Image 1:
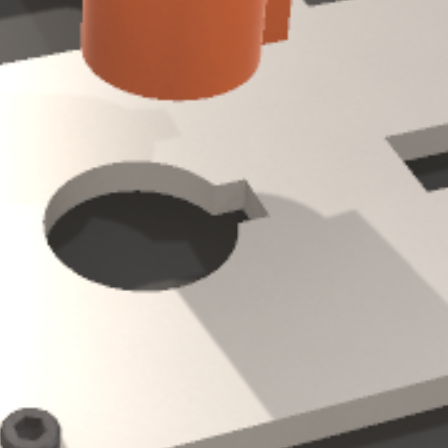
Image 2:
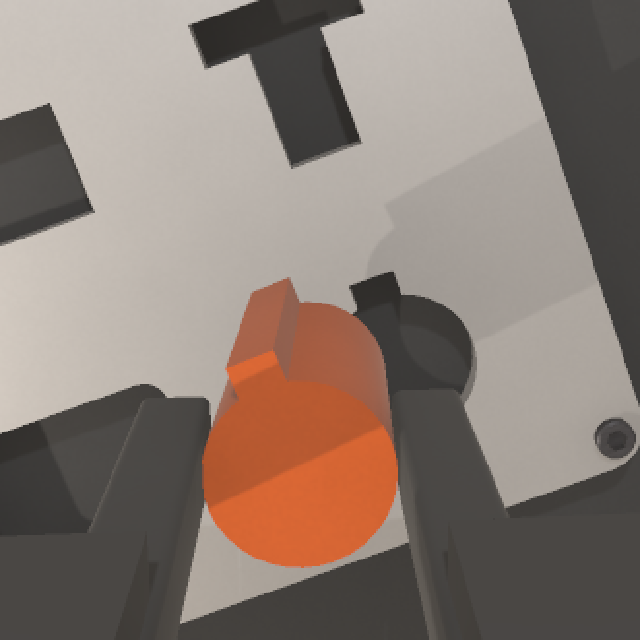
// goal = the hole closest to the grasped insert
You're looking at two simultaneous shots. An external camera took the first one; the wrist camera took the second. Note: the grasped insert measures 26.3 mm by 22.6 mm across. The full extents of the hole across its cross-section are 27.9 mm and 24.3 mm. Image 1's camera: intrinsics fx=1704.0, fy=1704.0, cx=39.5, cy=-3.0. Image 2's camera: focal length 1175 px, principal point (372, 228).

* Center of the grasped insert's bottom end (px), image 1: (170, 49)
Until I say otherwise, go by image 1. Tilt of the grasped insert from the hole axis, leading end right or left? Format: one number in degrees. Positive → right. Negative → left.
-0.8
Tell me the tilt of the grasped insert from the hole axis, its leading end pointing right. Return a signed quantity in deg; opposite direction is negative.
-0.8
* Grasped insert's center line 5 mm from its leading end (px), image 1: (172, 15)
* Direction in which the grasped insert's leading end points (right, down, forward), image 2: [-0.02, -0.17, 0.99]
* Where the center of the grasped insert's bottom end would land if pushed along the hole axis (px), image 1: (166, 146)
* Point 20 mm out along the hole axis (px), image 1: (145, 94)
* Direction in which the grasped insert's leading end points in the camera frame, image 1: [-0.01, 0.85, 0.53]
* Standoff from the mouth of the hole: 15.7 mm
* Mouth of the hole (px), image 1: (140, 223)
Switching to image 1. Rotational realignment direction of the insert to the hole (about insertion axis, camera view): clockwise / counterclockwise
clockwise
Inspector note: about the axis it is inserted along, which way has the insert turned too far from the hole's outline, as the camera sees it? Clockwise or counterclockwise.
counterclockwise
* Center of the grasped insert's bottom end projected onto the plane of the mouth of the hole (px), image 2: (308, 346)
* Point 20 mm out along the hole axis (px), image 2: (414, 407)
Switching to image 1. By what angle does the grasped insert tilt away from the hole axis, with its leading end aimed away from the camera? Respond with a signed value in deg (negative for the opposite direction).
-2.0
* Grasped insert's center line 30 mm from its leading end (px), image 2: (302, 447)
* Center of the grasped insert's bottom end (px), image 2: (309, 376)
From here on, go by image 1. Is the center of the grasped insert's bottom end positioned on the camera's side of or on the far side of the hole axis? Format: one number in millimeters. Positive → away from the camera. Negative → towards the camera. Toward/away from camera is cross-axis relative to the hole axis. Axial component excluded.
15.4
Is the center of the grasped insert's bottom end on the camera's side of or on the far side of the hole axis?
Far side
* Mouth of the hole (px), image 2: (402, 366)
